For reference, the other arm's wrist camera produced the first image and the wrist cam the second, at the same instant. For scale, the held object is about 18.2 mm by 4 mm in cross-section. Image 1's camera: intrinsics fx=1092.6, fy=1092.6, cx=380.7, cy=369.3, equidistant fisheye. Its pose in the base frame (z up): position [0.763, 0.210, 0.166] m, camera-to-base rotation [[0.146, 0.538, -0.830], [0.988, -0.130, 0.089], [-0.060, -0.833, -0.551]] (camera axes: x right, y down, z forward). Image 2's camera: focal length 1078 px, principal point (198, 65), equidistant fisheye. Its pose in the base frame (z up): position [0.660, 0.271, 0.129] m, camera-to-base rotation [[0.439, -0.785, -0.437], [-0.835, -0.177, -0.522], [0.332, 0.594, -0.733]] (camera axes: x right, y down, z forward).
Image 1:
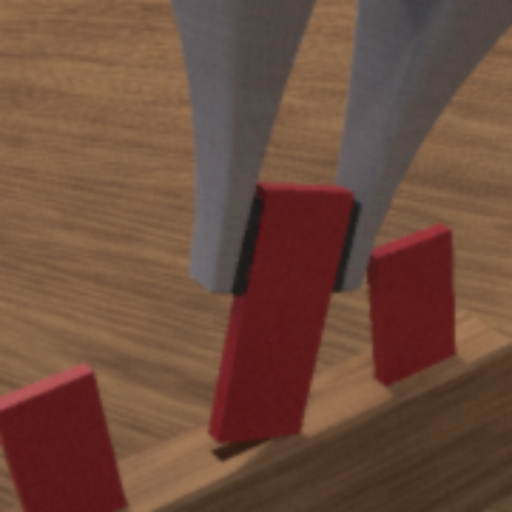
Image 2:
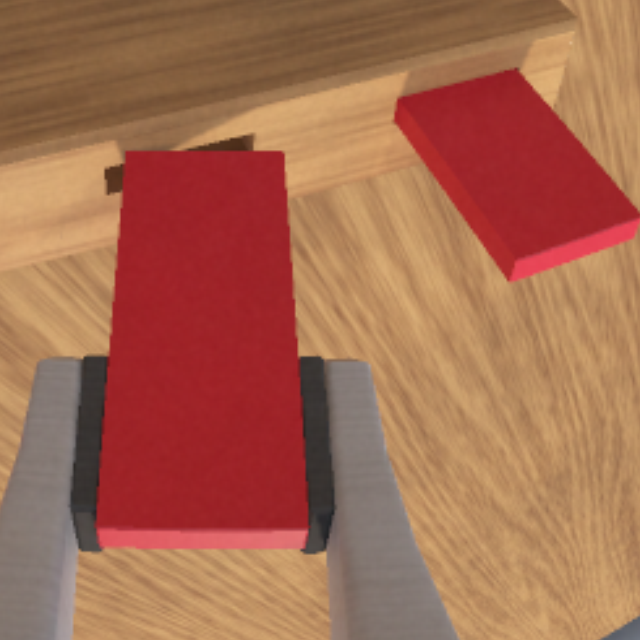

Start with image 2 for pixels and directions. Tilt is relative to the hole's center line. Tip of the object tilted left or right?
Right
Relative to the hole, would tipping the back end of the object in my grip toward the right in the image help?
Yes
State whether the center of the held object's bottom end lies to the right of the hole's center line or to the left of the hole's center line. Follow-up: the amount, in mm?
2.6 mm right
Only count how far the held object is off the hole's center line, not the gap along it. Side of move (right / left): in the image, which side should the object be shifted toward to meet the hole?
Left
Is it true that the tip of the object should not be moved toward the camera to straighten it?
No
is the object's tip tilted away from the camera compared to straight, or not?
yes
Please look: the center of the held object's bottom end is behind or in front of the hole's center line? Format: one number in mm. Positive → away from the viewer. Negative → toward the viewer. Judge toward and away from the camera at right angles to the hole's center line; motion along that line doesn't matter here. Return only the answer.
-1.9
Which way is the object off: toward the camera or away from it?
Toward the camera, 1.9 mm.
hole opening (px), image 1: (257, 437)
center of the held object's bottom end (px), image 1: (254, 434)
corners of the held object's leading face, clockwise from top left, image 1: (207, 434), (288, 425), (299, 435), (217, 444)
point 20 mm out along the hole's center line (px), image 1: (244, 350)
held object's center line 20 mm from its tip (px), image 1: (274, 337)
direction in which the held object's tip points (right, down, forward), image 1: [-0.23, 0.90, 0.37]
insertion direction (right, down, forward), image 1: [0.06, 0.83, 0.55]
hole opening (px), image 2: (180, 164)
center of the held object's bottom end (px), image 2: (204, 162)
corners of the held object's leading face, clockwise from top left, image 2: (125, 149), (283, 149), (282, 174), (127, 173)
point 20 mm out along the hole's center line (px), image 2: (240, 285)
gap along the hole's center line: 3.2 mm
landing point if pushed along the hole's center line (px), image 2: (195, 144)
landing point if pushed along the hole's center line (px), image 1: (256, 448)
